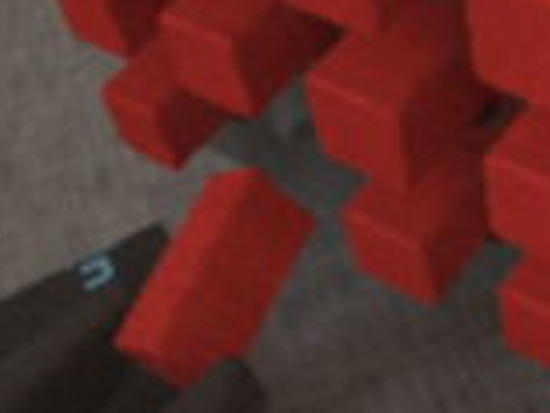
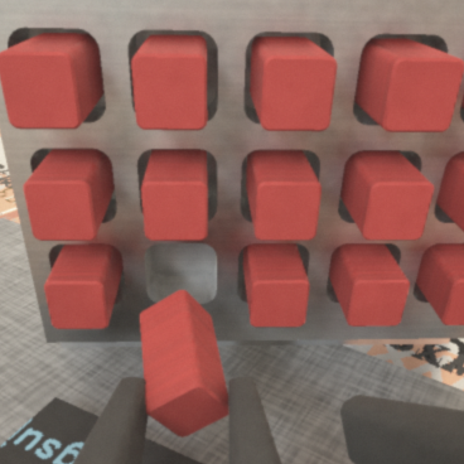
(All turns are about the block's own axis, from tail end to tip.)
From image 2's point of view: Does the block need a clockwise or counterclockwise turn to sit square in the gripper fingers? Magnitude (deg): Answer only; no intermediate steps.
31° clockwise
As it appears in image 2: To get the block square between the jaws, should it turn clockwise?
Yes
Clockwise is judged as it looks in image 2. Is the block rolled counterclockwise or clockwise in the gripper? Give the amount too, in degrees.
31° counterclockwise
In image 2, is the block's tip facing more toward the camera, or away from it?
Away
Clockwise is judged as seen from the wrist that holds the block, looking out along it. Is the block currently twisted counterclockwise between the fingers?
Yes
